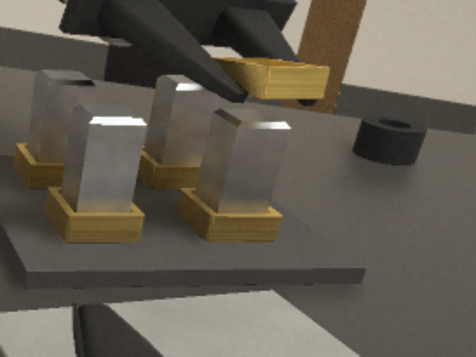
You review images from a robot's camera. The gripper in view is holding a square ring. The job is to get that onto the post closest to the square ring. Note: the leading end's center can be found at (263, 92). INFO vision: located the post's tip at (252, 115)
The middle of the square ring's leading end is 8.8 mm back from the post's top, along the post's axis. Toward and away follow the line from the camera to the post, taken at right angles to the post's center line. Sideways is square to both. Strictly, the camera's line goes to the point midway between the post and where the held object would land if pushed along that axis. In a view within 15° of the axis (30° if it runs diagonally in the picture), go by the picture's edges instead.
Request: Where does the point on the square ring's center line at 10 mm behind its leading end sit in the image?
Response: (269, 65)

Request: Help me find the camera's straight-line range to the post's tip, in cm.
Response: 33.3 cm

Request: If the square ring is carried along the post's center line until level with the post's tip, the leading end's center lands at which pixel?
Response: (257, 115)

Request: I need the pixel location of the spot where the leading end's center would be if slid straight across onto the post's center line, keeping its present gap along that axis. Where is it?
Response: (257, 92)

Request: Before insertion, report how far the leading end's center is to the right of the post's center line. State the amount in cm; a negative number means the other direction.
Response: 0.2

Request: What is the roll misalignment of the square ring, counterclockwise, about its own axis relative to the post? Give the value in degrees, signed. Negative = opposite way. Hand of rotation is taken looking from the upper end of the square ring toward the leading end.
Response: 15

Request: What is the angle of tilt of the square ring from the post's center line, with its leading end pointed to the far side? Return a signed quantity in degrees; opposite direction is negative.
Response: -5

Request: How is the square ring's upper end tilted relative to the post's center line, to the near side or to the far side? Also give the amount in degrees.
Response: far side, 5°

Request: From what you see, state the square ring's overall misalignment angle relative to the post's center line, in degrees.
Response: 6°
